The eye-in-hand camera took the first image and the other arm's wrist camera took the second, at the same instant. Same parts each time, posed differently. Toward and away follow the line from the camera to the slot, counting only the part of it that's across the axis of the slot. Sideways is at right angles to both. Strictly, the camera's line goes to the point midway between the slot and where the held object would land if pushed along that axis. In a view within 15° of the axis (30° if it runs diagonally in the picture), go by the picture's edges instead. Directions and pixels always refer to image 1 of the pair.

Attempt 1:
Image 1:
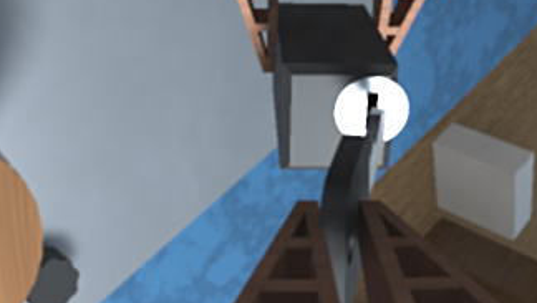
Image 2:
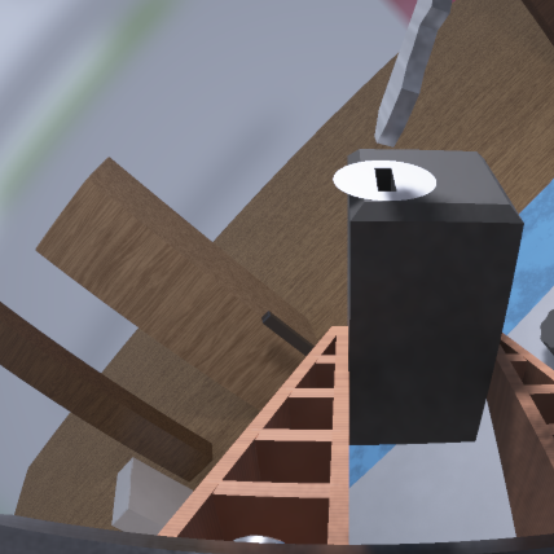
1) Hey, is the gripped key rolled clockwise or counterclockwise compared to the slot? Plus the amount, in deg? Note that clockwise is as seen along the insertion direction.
4 deg counterclockwise
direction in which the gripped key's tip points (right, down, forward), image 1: [0.26, -0.50, 0.83]

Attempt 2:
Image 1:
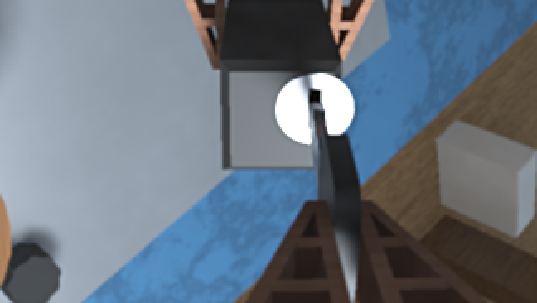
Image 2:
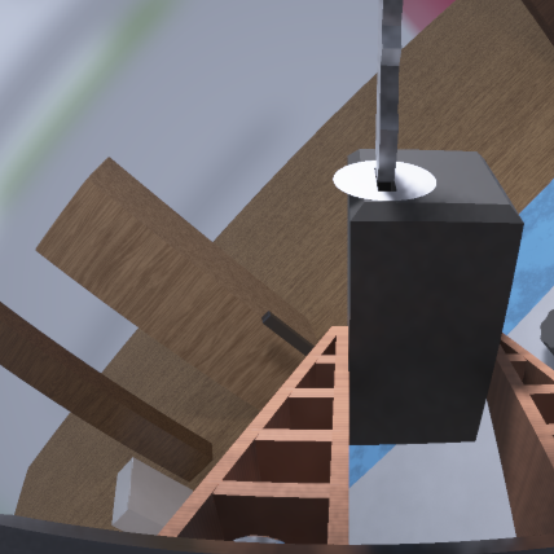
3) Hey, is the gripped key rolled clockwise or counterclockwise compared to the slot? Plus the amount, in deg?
0 deg
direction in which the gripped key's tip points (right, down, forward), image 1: [-0.02, -0.53, 0.85]

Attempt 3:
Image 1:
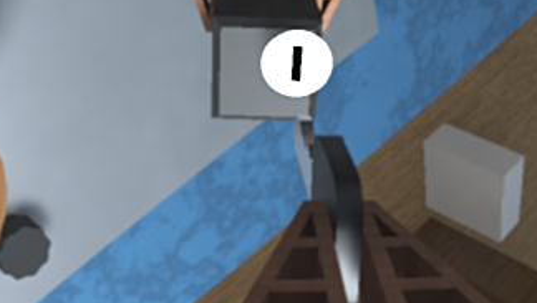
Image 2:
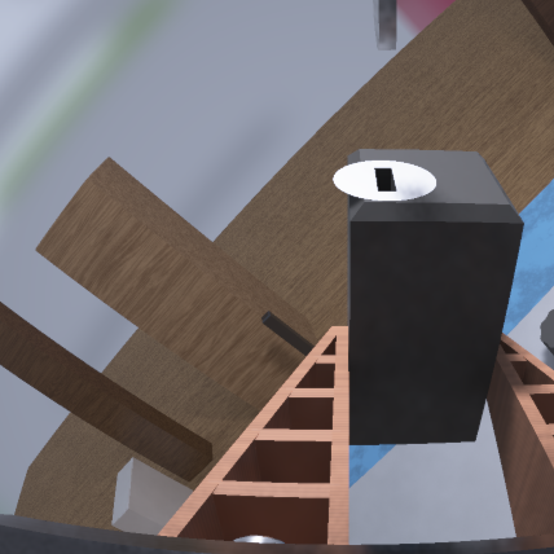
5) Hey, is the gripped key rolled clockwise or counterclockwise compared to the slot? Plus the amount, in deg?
2 deg counterclockwise
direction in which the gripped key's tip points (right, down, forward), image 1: [-0.09, -0.47, 0.88]

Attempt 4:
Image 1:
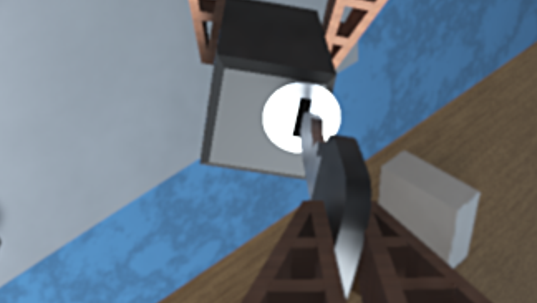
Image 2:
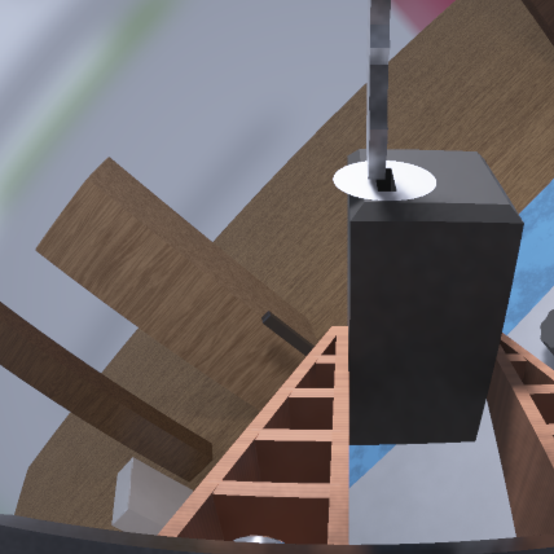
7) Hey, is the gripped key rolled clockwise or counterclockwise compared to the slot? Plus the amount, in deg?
0 deg
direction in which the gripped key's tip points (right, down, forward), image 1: [-0.04, -0.48, 0.88]

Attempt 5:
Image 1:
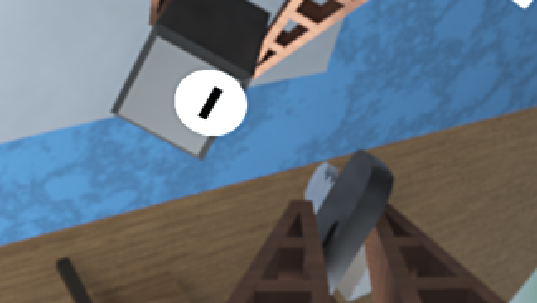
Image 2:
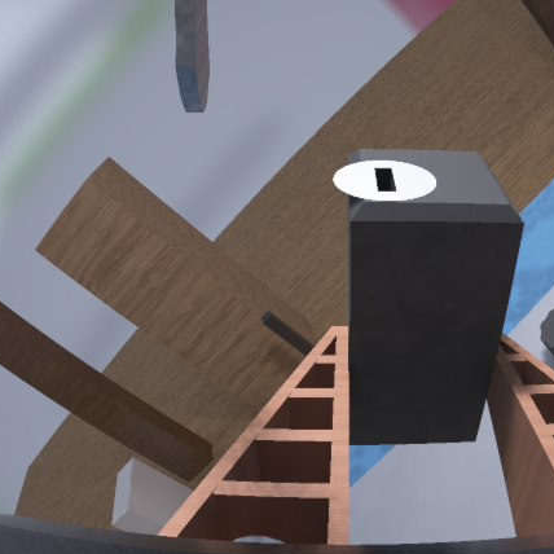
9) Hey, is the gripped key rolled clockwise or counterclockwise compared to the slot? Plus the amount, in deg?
1 deg counterclockwise
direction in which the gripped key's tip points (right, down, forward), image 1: [0.01, -0.22, 0.98]

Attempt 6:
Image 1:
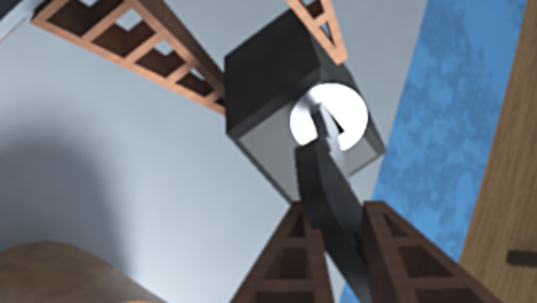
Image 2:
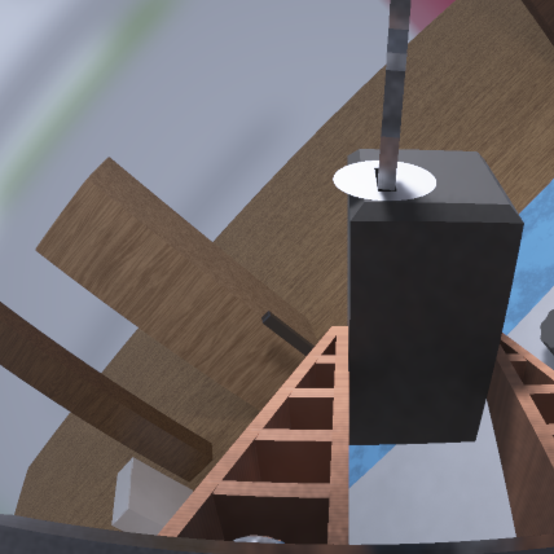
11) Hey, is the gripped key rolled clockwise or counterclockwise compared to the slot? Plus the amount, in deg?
7 deg clockwise
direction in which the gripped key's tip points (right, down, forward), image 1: [-0.02, -0.53, 0.85]
